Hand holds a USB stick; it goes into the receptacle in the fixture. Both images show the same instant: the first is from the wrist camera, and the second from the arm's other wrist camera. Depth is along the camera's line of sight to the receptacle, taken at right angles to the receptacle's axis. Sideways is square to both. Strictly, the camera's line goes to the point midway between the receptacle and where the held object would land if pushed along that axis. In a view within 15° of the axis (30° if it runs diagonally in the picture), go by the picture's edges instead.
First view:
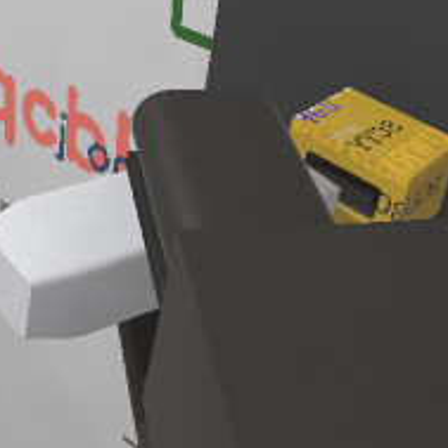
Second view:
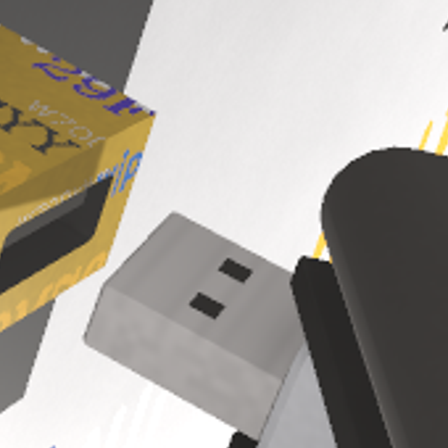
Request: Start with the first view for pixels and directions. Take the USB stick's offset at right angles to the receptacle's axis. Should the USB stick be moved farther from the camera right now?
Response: No
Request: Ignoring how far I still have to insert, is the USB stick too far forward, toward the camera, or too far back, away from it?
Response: It's too far back.
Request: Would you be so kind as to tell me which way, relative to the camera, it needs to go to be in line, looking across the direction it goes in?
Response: Toward the camera
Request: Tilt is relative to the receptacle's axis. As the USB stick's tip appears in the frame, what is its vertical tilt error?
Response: Tip tilted down
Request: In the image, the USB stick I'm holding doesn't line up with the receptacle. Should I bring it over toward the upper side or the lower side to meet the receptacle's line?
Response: lower
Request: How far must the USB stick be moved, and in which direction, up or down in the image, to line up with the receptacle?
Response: 3.0 mm down
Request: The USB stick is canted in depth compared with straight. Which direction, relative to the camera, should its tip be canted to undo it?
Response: Away from the camera
